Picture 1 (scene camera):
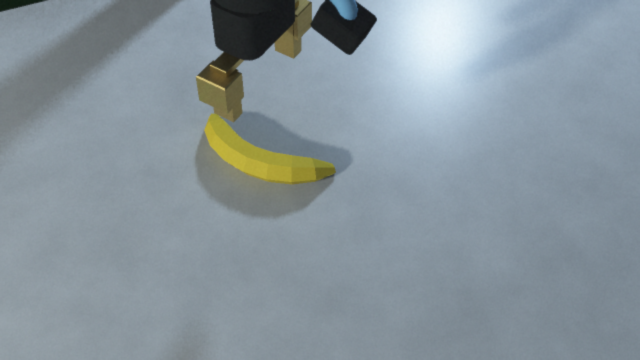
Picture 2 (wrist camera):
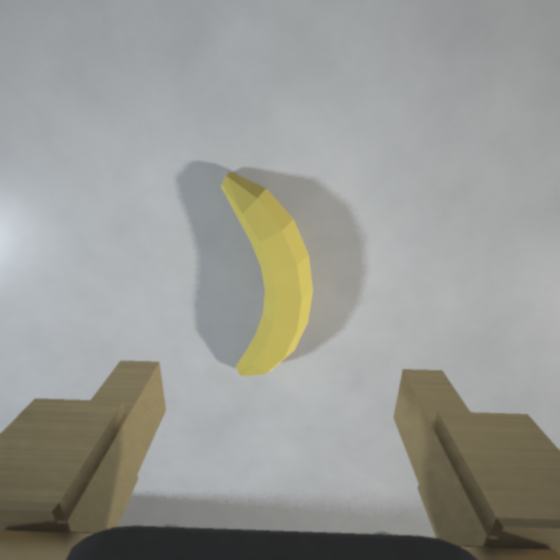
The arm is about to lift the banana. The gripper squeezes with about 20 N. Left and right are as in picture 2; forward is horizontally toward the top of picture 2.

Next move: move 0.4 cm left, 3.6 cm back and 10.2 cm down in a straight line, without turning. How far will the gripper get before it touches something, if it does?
All the way
